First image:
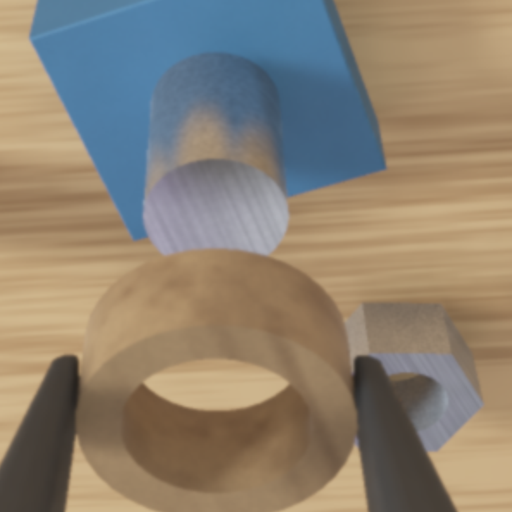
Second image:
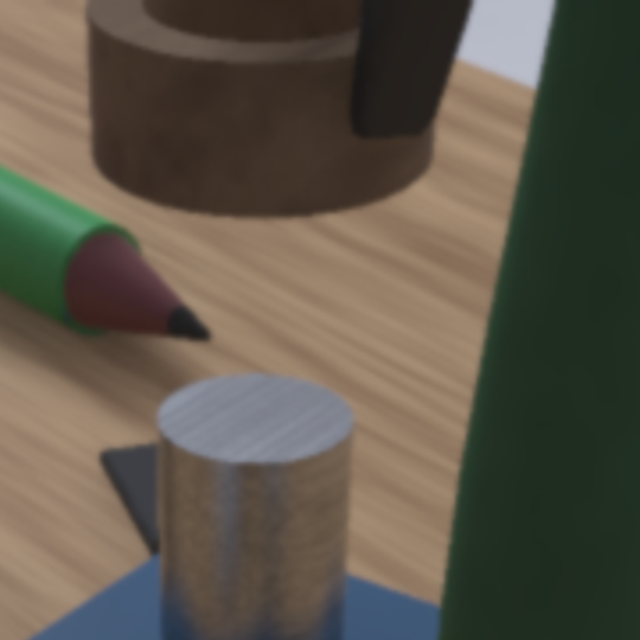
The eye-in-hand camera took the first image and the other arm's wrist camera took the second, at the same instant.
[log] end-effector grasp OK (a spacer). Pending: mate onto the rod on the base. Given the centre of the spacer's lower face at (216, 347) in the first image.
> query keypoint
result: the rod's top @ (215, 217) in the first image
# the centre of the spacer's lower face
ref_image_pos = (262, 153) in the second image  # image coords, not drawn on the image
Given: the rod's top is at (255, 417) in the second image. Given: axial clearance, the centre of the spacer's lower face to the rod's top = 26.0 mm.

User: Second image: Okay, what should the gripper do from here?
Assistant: It's lined up and straight, so push it straight on.
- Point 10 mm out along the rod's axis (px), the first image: (216, 264)
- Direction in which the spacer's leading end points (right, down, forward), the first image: [0.02, -0.54, 0.84]
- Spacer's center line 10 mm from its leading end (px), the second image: (263, 40)
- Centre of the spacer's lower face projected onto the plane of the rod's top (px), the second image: (257, 416)
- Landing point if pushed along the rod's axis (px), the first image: (215, 215)
